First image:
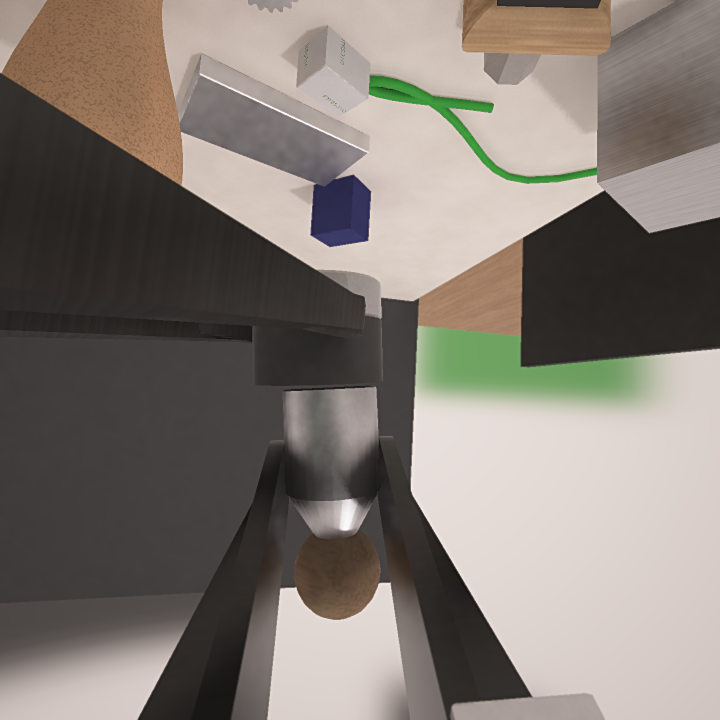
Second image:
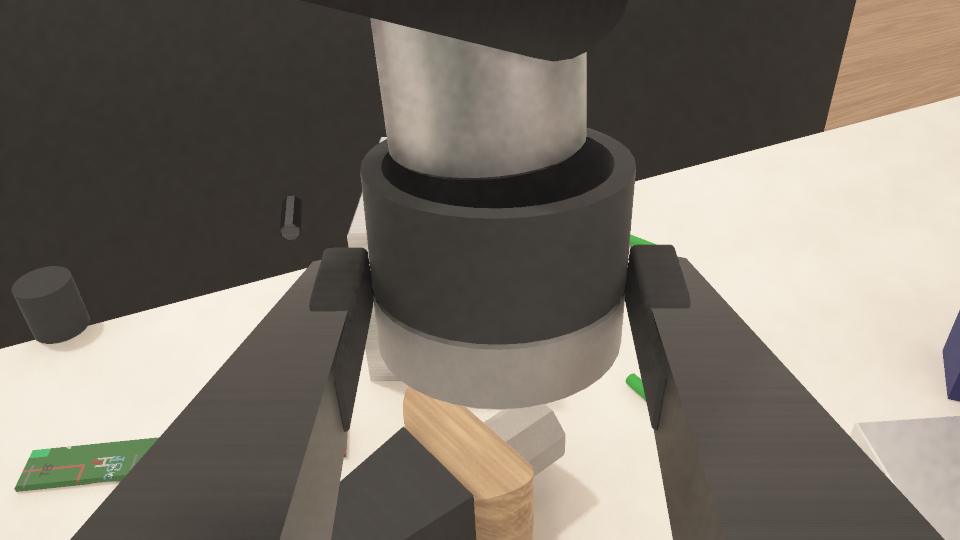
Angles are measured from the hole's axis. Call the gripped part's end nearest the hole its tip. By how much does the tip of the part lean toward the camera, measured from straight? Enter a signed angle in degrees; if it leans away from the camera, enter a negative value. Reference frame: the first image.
-2.8°
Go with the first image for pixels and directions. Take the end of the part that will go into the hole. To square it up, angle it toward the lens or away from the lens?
Toward the lens
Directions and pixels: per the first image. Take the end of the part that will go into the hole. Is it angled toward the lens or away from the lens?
Away from the lens
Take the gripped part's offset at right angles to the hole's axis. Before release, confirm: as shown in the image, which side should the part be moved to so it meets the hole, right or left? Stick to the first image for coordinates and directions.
Left
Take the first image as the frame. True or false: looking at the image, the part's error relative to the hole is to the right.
True
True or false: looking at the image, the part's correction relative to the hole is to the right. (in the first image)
False
